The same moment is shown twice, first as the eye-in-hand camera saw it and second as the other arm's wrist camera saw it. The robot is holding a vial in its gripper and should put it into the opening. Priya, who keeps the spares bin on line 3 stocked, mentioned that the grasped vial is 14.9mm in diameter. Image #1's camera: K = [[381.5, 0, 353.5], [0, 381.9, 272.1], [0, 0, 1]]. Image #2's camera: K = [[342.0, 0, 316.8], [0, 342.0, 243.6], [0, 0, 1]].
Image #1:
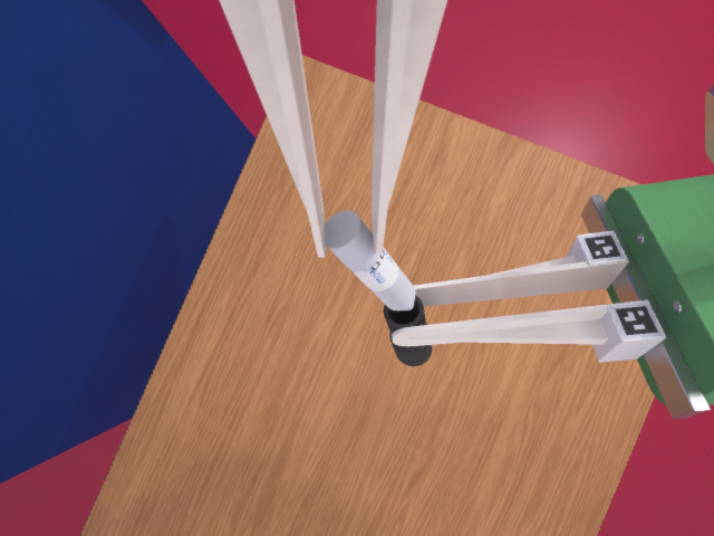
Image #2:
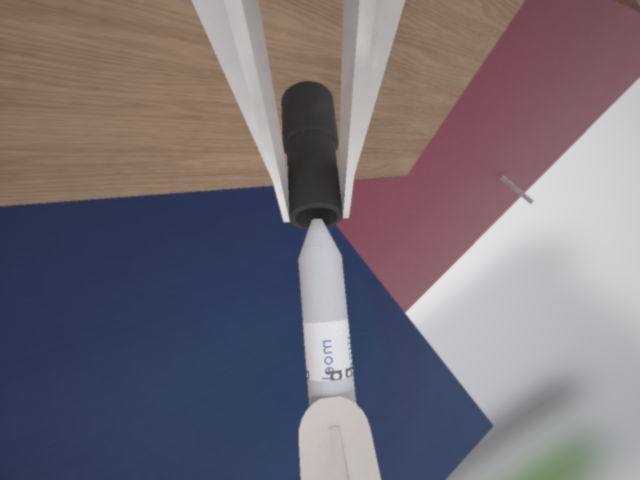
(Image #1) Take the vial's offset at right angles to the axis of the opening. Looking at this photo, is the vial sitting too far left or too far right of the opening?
It's sitting too far right.
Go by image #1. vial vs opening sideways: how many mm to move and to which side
3.2 mm, left
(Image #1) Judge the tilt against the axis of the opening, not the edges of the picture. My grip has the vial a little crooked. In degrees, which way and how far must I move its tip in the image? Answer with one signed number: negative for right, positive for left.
14°
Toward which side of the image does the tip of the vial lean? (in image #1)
Right
